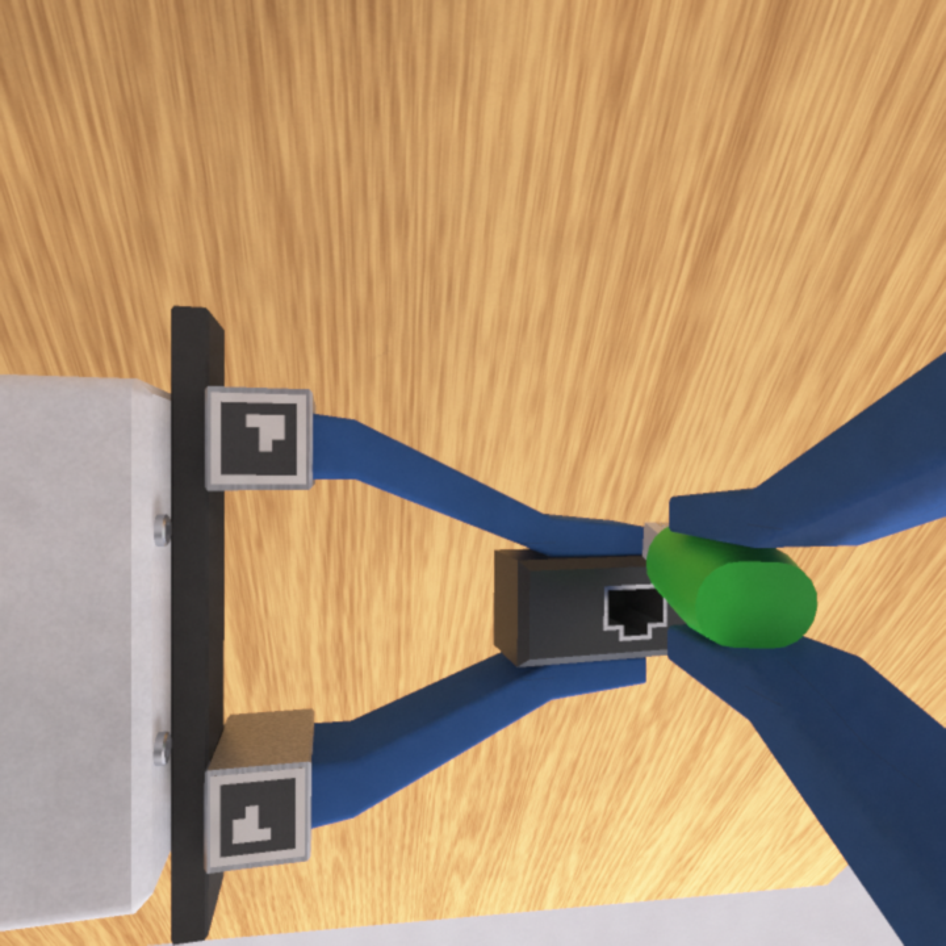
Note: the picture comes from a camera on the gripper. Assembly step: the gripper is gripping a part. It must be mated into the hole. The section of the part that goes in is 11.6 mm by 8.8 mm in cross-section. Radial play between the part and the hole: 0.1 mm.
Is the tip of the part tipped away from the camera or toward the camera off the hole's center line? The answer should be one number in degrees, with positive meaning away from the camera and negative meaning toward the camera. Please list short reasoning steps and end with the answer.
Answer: Tip at (673, 539)
30 mm back along its center line: (735, 588)
If it were straight, that would be at (788, 562)
The difference has a component of 38.1 px toward the camera
At about 5.87 px/mm, that's 38.1 / 5.87 = 6.5 mm
Its back end leans asin(6.5 / 30) = 13° that way, so its tip points away from the camera
Final answer: 13
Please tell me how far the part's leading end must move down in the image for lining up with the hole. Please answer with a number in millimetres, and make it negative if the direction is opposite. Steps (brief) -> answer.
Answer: Tip at (673, 539), hole at (635, 606)
Gap along the axis ≈ 2.0 mm
Pushed straight in, it lands at (667, 538)
Its miss has a component of 74.8 px up in the image
Scale that way ≈ 5.21 px/mm
Offset = 74.8 / 5.21 = 14.4 mm
Final answer: 14.4
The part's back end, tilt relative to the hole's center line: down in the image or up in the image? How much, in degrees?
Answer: down, 11°
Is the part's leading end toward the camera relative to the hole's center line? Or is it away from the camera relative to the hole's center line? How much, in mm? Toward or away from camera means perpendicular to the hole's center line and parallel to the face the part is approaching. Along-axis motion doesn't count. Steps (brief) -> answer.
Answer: Tip at (673, 539), hole at (635, 606)
Gap along the axis ≈ 2.0 mm
Pushed straight in, it lands at (667, 538)
Its miss has a component of 11.9 px away from the camera
Scale that way ≈ 4.63 px/mm
Offset = 11.9 / 4.63 = 2.6 mm
Final answer: away, 2.6 mm
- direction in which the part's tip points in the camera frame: [0.01, -0.13, 0.99]
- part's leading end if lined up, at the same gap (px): (641, 608)
